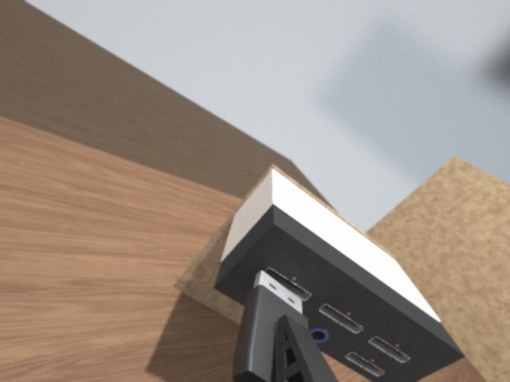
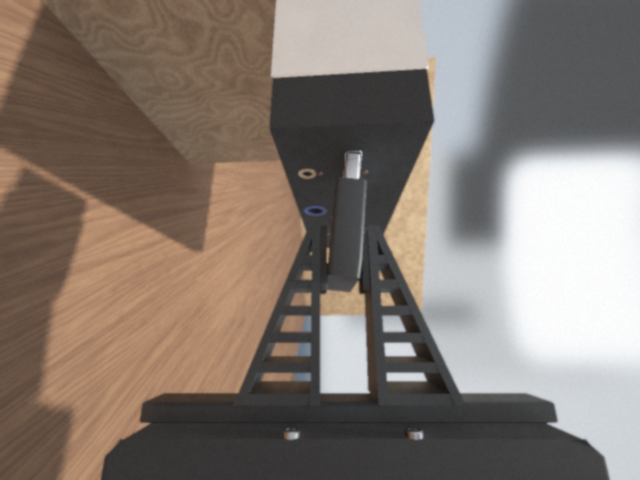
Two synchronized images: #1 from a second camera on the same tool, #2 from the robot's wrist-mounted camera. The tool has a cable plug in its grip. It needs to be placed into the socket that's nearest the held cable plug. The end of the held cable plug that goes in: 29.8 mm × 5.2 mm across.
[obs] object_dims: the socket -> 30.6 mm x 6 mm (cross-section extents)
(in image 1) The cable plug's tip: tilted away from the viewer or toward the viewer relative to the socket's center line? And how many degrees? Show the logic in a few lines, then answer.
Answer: Tip at (279, 287)
30 mm back along its center line: (275, 345)
If it were straight, that would be at (281, 343)
The difference has a component of 2.4 px away from the viewer
At about 1.57 px/mm, that's 2.4 / 1.57 = 1.5 mm
Its back end leans asin(1.5 / 30) = 3° that way, so its tip points toward the viewer
So: 3° toward
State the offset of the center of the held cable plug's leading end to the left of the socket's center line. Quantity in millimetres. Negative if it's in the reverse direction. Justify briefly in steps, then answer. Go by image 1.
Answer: Tip at (279, 287), socket at (287, 284)
Gap along the axis ≈ 4.1 mm
Pushed straight in, it lands at (278, 281)
Its miss has a component of 8.1 px to the left
Scale that way ≈ 1.8 px/mm
Offset = 8.1 / 1.8 = 4.5 mm
So: 4.5
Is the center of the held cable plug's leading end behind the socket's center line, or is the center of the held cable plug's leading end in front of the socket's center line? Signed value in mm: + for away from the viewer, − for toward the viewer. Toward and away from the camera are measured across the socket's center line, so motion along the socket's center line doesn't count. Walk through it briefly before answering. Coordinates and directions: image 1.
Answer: Image 1: tip at (279, 287), socket at (287, 284)
Image 2: tip at (349, 175), socket at (352, 172)
Let g be the gap along the axis, d the offset away from image 1's camera, and s the offset to the right in image 1
s ≈ -4.5 mm
In image 1 it looks 1.4 mm out along the axis: 0.71 g + 0.7 d + 0.02 s = 1.4
In image 2 it looks -1.2 mm across the axis (right is positive): -0.78 d + 0.63 s = -1.2
Solving: g = 4.2 mm, d = -2.1 mm
So: -2.1
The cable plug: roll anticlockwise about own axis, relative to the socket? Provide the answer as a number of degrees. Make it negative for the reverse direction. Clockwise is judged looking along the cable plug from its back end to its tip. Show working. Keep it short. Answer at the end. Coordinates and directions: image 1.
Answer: Across its tip, its midline runs from (258, 272) to (298, 302)
Matched to the socket, that would run from (257, 273) to (300, 301)
So it's rolled about 4° clockwise
So: -4
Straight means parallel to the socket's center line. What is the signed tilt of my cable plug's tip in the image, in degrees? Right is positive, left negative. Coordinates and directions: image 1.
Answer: 5°
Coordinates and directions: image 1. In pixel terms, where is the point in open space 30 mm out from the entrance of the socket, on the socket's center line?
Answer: (291, 337)
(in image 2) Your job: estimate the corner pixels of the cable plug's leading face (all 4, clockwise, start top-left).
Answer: (346, 152), (360, 153), (351, 192), (340, 191)
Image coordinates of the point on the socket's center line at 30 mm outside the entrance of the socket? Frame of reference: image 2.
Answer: (354, 236)
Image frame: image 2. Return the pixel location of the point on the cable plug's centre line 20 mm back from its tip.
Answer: (346, 218)
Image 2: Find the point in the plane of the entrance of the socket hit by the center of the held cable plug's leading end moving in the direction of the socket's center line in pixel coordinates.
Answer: (349, 166)
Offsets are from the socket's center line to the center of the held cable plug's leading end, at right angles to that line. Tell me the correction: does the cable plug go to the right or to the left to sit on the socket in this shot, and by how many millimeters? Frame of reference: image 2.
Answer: To the right, 1.2 millimeters
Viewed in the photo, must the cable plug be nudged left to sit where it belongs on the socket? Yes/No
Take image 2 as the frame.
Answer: No
